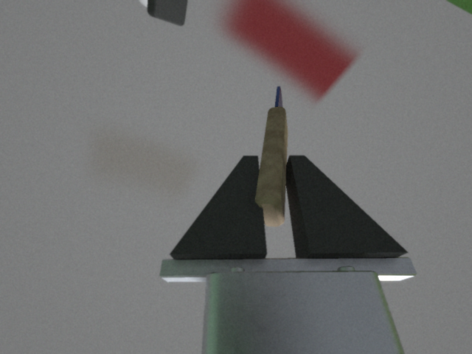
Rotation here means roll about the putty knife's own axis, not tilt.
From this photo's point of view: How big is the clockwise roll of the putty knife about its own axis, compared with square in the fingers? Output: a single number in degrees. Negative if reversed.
-14.6
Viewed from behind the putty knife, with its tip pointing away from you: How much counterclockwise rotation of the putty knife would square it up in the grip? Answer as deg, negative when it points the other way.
-14.6
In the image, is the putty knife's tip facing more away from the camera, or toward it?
Away
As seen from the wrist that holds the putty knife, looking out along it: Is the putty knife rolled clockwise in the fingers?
No
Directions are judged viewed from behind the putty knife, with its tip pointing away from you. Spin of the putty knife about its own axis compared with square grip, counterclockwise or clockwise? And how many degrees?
Counterclockwise, 14.6°
